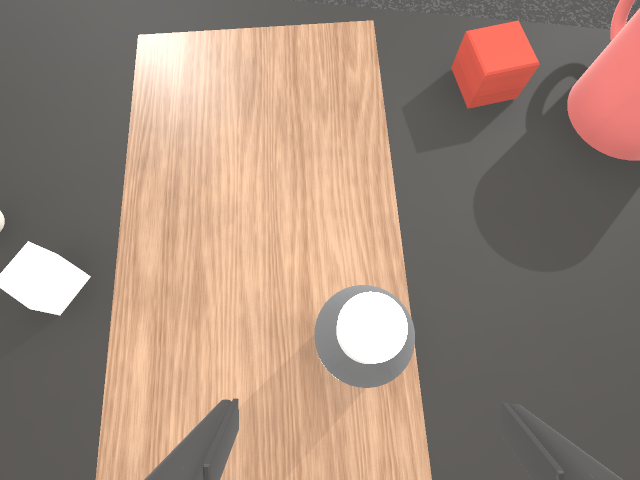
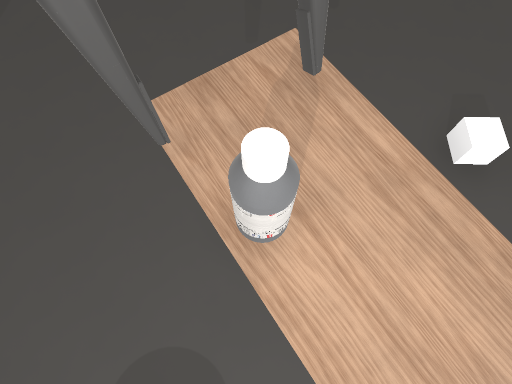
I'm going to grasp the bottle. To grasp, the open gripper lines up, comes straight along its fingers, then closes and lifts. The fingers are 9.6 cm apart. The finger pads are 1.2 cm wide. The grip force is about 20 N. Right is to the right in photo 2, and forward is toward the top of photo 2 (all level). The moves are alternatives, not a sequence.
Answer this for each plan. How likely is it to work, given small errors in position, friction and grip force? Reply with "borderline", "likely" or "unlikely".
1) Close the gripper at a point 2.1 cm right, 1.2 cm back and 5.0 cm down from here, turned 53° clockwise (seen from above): borderline
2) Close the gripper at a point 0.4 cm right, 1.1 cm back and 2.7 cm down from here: unlikely
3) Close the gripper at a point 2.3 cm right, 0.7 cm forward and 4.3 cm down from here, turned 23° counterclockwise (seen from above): unlikely
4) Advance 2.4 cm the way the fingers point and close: unlikely
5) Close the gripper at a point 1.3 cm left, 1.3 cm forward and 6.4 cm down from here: unlikely
